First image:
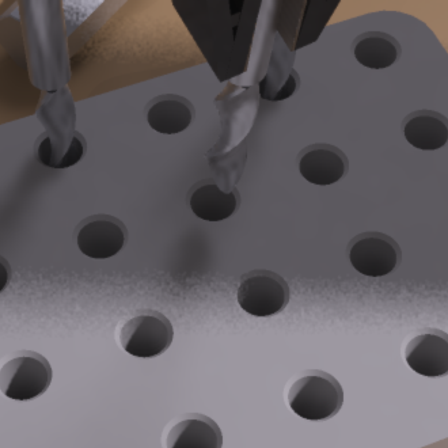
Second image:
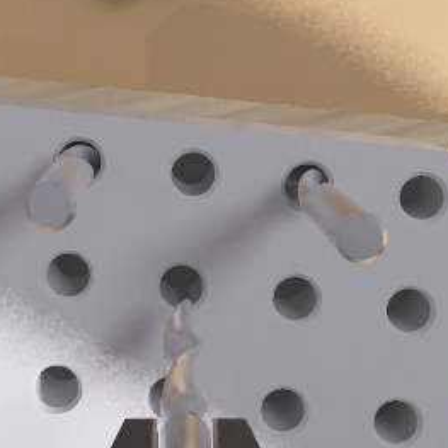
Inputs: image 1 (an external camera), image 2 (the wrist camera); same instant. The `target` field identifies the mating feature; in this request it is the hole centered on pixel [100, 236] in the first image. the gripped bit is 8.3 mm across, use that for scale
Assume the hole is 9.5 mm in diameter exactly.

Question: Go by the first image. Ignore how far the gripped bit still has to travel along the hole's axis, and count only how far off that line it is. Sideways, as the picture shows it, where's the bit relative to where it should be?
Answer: Too far right
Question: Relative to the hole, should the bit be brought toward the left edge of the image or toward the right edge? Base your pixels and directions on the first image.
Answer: It should be brought toward the left edge.
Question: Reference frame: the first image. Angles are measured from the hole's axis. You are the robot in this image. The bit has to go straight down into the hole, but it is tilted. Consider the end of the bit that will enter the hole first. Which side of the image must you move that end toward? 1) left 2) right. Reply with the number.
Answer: 2
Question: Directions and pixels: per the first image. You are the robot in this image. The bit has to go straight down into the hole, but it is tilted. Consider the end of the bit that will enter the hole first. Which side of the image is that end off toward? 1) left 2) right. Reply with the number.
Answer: 1
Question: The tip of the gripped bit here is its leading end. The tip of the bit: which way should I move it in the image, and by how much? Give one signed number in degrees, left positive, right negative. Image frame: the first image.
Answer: -3.7°
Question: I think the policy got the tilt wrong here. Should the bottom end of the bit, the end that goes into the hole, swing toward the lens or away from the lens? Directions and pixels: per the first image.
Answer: toward
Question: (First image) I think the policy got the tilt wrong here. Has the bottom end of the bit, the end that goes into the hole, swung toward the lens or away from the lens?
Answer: away
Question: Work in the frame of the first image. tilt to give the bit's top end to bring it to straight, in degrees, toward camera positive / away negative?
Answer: -10.7°
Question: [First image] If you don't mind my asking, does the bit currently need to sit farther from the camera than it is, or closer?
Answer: closer
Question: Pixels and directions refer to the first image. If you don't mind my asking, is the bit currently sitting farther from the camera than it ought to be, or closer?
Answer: farther
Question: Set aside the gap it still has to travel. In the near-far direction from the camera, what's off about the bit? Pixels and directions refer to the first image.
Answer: It's too far from the camera.
